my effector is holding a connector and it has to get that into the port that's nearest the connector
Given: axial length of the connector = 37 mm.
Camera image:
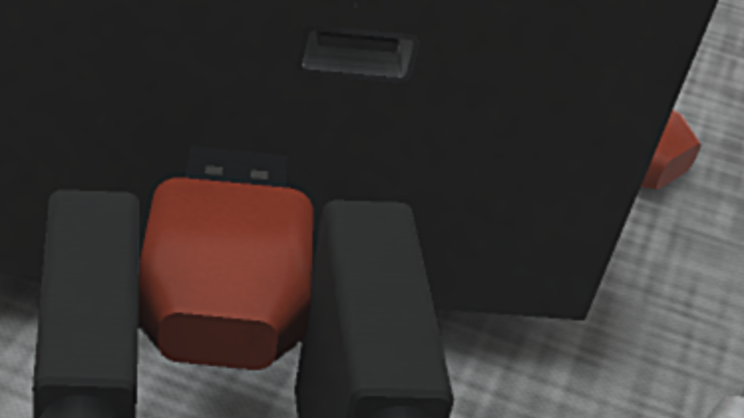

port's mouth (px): [357, 54]
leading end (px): [237, 166]
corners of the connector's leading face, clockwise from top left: [189, 145], [289, 154], [285, 187], [186, 178]
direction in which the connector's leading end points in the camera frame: [0.11, -0.60, 0.80]
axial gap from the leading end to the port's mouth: 9.8 mm
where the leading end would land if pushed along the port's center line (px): [234, 120]
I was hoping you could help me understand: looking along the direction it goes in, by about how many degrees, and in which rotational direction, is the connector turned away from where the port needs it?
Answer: 3° counterclockwise
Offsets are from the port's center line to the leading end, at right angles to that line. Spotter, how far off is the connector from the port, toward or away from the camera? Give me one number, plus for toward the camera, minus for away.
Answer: -6.7 mm
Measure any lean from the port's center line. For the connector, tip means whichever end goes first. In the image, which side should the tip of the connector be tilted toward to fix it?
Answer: Left
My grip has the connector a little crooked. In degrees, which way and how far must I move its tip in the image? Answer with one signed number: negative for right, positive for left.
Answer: 4°
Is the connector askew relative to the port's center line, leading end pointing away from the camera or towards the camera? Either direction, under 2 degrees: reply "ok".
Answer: away
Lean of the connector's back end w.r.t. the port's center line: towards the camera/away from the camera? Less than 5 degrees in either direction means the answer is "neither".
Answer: towards
